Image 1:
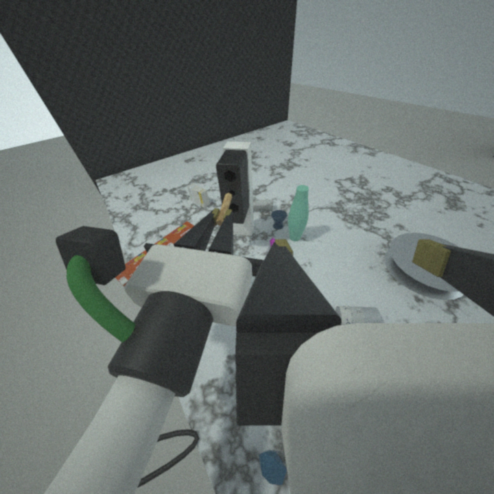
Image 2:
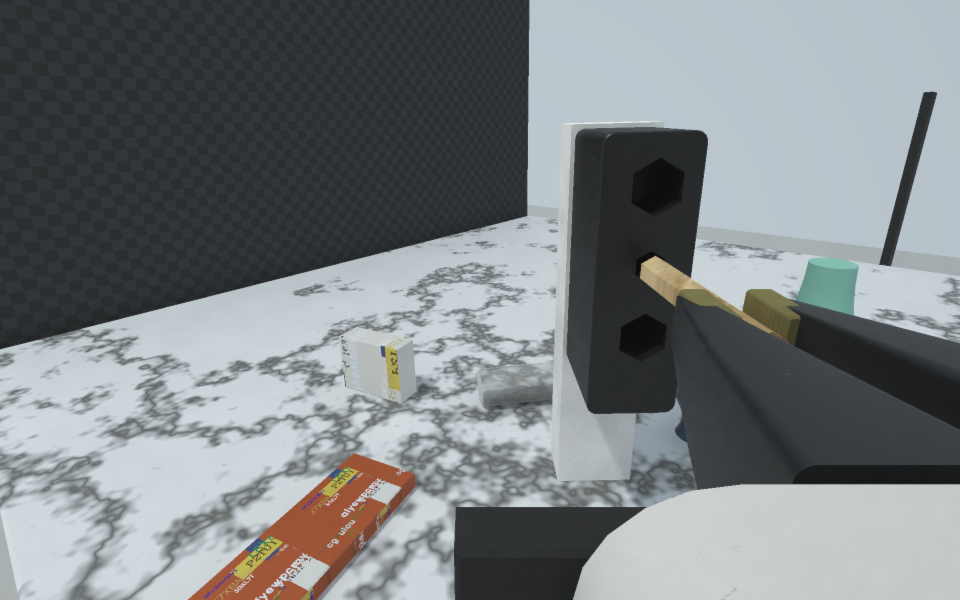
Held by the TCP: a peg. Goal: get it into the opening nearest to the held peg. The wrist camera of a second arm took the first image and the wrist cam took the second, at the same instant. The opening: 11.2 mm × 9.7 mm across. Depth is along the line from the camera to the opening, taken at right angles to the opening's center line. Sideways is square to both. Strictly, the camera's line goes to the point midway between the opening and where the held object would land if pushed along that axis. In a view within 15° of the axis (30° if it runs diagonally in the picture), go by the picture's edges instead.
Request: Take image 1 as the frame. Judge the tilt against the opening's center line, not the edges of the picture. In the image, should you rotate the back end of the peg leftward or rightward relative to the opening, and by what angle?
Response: Leftward, 4°
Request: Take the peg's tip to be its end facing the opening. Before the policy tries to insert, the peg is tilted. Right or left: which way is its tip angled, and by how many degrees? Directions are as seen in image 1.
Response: Left, 4 degrees
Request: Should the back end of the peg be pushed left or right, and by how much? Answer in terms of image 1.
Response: Left, 4°
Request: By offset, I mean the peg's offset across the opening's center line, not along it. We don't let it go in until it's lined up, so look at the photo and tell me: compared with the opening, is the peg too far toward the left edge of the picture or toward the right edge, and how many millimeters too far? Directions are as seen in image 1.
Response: Toward the left edge, 2.7 mm
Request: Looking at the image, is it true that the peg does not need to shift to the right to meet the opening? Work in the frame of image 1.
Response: No
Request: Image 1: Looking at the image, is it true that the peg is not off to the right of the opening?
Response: Yes
